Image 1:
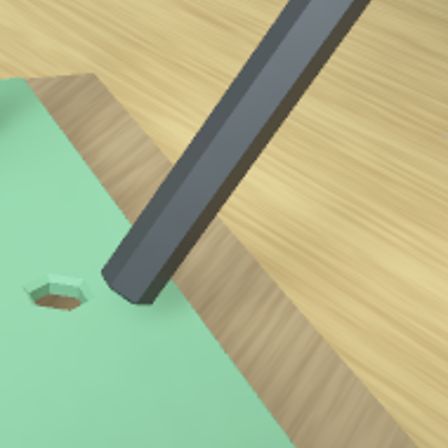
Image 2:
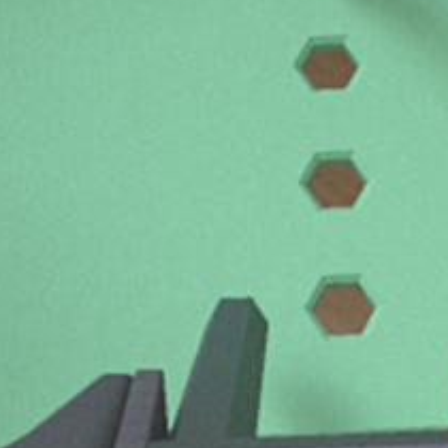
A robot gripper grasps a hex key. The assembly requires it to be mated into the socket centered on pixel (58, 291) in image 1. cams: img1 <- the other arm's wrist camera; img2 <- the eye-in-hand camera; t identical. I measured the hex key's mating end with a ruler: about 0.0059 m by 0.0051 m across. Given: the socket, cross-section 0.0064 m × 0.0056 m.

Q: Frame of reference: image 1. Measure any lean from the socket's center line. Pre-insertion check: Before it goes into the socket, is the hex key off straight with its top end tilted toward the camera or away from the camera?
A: Its top end is tilted 12° away from the camera.
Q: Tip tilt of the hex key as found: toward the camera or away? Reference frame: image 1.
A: As found, the tip is tilted 12° toward the camera.
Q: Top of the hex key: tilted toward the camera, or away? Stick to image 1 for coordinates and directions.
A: Away
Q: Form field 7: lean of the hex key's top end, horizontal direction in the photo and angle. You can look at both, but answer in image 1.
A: Right, 29°
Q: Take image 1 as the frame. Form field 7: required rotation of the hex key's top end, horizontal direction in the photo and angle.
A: Left, 29°
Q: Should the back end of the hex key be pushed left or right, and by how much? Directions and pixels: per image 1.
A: Left, 29°
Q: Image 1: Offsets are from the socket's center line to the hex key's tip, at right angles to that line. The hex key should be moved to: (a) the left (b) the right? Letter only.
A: a
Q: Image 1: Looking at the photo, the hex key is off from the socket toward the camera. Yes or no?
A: Yes
